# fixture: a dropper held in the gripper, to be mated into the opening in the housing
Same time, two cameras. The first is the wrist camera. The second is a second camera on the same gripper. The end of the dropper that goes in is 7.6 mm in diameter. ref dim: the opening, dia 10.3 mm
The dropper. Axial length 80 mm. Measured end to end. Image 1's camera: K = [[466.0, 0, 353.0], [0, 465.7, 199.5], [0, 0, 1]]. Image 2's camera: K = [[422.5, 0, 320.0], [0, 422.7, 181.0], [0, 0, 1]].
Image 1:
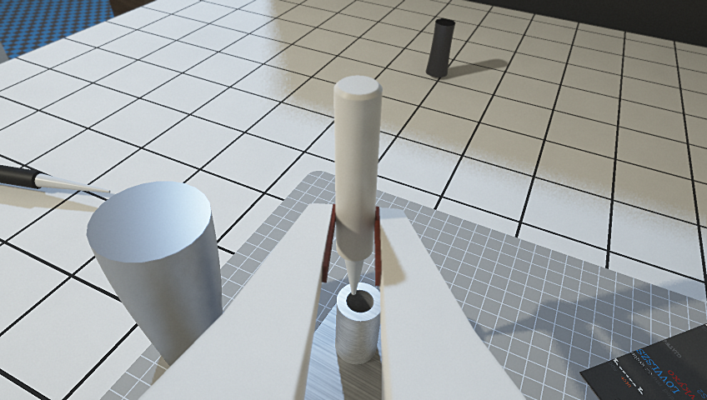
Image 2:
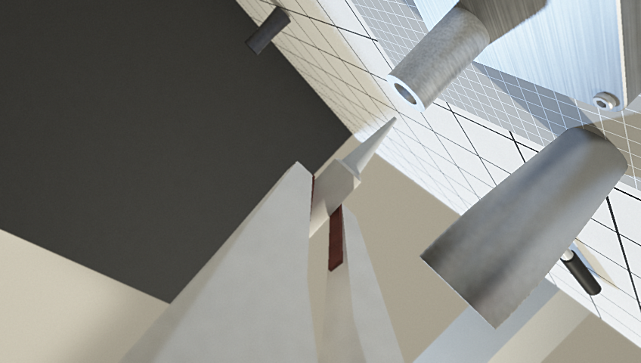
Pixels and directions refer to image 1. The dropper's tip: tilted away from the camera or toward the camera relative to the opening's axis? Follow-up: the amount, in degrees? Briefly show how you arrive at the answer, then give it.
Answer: Tip at (353, 293)
50 mm back along its center line: (356, 181)
If it were straight, that would be at (361, 183)
The difference has a component of 1.6 px away from the camera
At about 2.27 px/mm, that's 1.6 / 2.27 = 0.7 mm
Its tail end leans asin(0.7 / 50) = 1° that way, so its tip points toward the camera
Answer: Toward, 1°

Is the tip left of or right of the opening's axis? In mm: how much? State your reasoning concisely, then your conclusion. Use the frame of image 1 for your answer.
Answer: Tip at (353, 293), opening at (360, 301)
Gap along the axis ≈ 8.4 mm
Pushed straight in, it lands at (352, 307)
Its miss has a component of 6.8 px left
Scale that way ≈ 2.74 px/mm
Offset = 6.8 / 2.74 = 2.5 mm
Answer: Left, 2.5 mm

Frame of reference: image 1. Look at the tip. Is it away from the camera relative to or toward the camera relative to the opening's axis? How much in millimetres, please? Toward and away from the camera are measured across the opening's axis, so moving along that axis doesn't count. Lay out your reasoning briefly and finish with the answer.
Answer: Image 1: tip at (353, 293), opening at (360, 301)
Image 2: tip at (395, 118), opening at (405, 93)
Let g be the gap along the axis, d the offset away from image 1's camera, and s the offset to the right in image 1
s ≈ -2.5 mm
In image 1 it looks 2.5 mm out along the axis: 0.59 g + 0.81 d + 0.01 s = 2.5
In image 2 it looks 7.6 mm out along the axis: 0.97 g + 0.24 d - 0.07 s = 7.6
Solving: g = 8.4 mm, d = -3.0 mm
Answer: Toward, 3.0 mm

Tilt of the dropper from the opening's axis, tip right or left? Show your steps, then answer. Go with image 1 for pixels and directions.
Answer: Tip at (353, 293)
50 mm back along its center line: (356, 181)
If it were straight, that would be at (361, 183)
The difference has a component of 5.8 px left
At about 3.57 px/mm, that's 5.8 / 3.57 = 1.6 mm
Its tail end leans asin(1.6 / 50) = 2° that way, so its tip points right
Answer: Right
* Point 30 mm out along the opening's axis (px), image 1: (365, 245)
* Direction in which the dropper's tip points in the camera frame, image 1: [-0.01, 0.76, 0.65]
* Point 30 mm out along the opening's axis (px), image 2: (342, 158)
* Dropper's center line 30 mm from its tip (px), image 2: (333, 185)
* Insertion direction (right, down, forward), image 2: [0.69, -0.72, -0.03]
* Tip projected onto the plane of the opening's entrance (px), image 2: (413, 99)

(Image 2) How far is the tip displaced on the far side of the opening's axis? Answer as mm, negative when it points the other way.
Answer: -2.1

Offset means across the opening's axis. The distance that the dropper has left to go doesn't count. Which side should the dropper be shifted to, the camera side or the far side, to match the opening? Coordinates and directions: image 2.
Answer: The far side, 2.1 mm.
